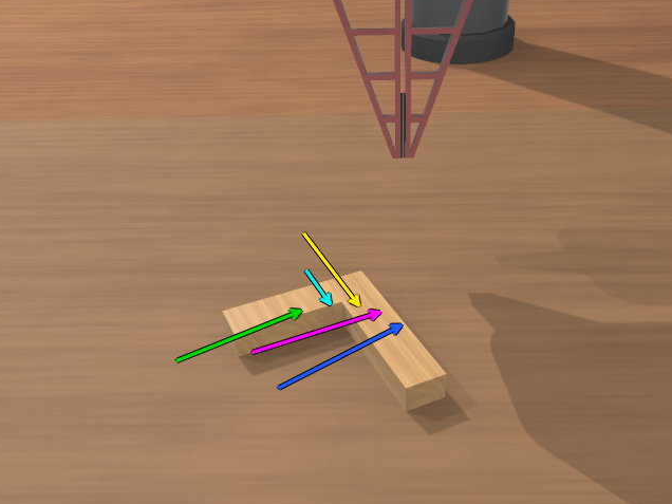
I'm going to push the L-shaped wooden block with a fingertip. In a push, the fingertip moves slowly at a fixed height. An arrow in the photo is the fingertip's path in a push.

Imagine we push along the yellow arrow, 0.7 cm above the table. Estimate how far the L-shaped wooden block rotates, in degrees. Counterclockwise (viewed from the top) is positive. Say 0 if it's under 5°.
-20
